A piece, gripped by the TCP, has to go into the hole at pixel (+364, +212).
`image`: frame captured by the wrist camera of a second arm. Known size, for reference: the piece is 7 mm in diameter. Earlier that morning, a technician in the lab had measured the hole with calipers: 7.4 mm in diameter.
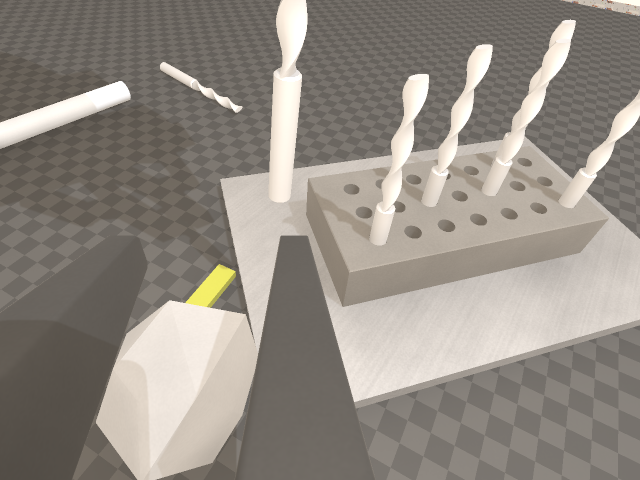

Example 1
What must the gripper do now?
Tilt the piece's upper end 4 degrees left, pivoting on its leading end. Move the piece 31.3 mm right and 31.5 mm away from the camera. Then push it straight in.
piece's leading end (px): [279, 196]
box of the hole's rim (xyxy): [355, 206, 372, 218]
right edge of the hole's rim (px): [372, 213]
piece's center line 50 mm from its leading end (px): [291, 27]
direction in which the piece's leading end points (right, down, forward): [-0.12, 0.68, 0.73]
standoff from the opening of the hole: 32.2 mm
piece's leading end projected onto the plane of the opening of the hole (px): [280, 261]
